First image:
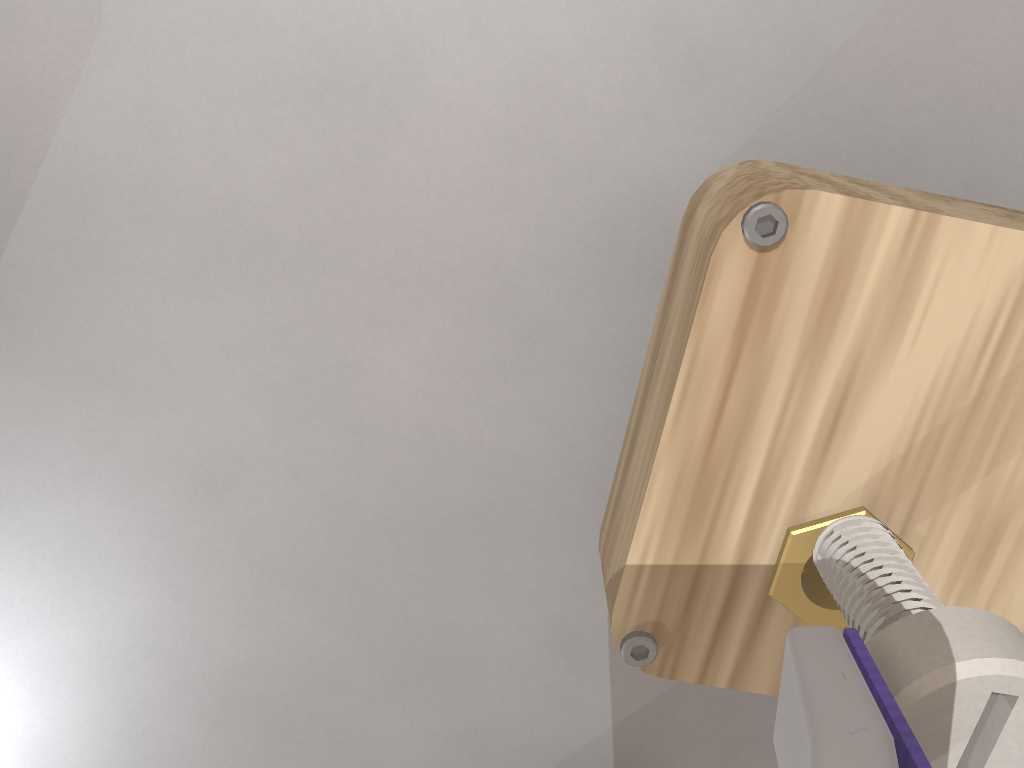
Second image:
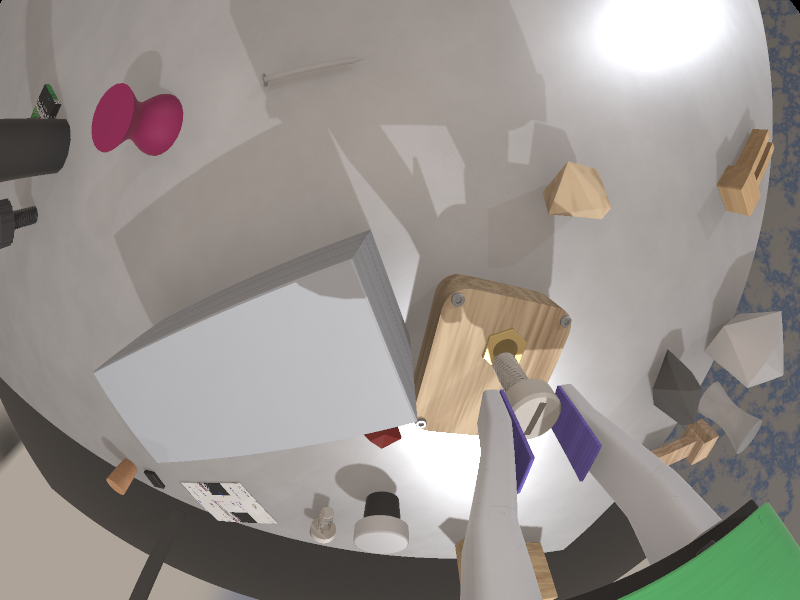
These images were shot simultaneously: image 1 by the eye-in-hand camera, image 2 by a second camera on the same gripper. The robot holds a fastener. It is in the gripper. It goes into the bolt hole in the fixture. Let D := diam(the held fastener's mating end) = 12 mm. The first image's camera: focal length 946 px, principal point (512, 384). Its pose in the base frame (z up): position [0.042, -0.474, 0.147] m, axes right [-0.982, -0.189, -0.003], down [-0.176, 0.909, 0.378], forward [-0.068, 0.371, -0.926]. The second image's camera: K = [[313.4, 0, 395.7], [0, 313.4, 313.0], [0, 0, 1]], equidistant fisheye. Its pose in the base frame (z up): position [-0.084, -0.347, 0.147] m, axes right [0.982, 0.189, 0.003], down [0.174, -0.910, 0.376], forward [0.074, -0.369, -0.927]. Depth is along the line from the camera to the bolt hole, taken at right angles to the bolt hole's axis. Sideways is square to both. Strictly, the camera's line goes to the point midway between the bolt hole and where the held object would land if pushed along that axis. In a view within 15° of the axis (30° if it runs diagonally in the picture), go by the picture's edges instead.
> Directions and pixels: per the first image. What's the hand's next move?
Shift the fastener 3.3 mm left and 4.6 mm to the far side. Then guide it straight in.

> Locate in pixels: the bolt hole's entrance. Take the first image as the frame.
(842, 575)

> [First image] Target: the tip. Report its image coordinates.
(851, 547)

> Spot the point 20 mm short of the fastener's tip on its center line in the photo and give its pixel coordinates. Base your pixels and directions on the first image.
(903, 631)

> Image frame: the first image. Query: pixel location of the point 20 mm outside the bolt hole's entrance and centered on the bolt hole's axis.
(890, 661)

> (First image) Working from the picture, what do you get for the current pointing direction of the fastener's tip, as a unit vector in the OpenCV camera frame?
[0.00, -0.38, 0.93]

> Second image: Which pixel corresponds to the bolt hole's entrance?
(505, 350)

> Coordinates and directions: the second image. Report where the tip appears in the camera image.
(503, 362)

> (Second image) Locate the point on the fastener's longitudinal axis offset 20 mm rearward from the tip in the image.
(517, 387)

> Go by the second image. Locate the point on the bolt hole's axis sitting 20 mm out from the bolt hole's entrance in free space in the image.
(519, 374)

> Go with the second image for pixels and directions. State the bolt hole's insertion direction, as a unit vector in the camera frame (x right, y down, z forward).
[0.00, -0.38, 0.93]

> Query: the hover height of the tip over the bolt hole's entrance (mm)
1.2

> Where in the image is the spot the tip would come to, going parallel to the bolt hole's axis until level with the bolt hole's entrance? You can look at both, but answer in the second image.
(502, 361)

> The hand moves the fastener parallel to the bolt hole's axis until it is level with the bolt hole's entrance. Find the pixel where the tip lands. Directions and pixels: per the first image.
(849, 543)
